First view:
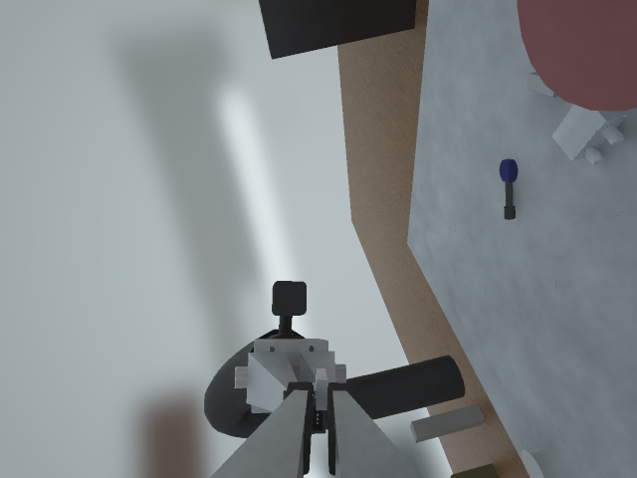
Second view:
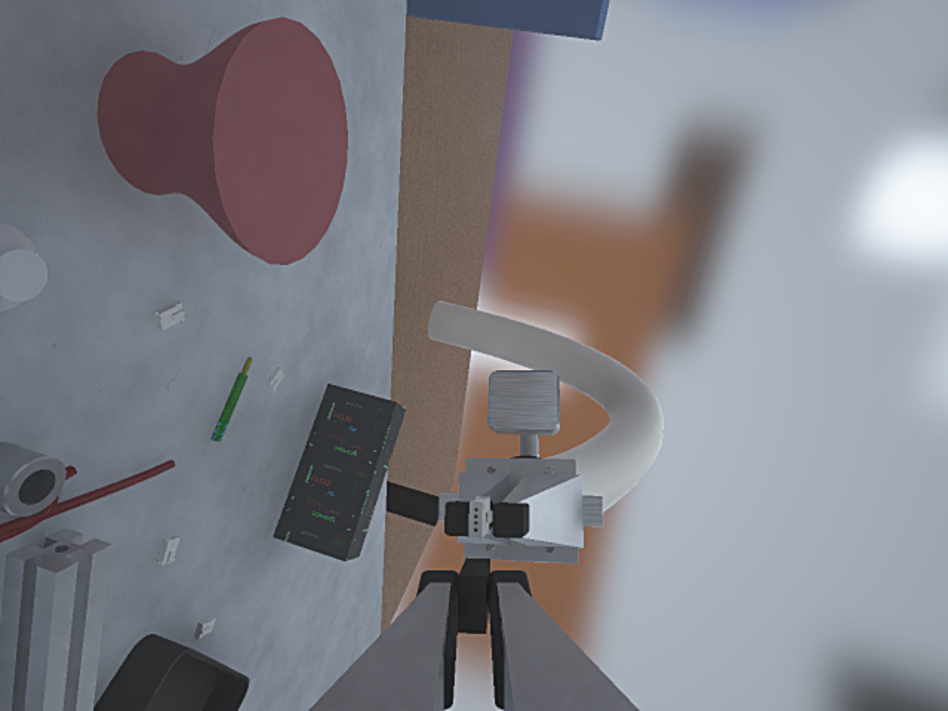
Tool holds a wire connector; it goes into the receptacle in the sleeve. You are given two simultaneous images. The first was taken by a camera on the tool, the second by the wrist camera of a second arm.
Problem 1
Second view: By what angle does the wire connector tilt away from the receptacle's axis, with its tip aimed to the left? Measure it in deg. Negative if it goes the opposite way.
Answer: 4
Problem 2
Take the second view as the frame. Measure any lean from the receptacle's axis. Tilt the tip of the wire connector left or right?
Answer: Right
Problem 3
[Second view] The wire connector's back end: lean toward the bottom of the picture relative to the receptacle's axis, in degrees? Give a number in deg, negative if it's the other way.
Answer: 2
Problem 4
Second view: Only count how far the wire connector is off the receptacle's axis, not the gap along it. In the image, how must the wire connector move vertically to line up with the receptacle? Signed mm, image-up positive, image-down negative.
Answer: -18.2 mm
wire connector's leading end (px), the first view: (320,380)
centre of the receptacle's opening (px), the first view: (317,418)
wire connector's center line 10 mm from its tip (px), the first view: (321,388)
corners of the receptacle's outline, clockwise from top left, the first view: (312,406), (323,405), (322,430), (312,431)
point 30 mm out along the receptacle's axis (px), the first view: (325,453)
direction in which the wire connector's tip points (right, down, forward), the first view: [-0.02, 0.04, 1.00]
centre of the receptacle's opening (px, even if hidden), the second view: (477,582)
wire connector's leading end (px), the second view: (475,519)
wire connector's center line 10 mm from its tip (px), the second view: (480,517)
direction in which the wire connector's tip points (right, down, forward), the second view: [-0.15, -0.21, -0.97]
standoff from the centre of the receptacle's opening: 2.1 mm
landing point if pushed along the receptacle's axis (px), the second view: (475,520)
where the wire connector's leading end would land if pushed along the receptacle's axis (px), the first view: (320,378)
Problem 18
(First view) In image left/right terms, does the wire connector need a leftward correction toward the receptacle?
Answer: Yes
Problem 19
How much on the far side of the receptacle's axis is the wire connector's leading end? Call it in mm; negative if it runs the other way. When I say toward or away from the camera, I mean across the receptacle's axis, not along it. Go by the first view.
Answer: -17.3
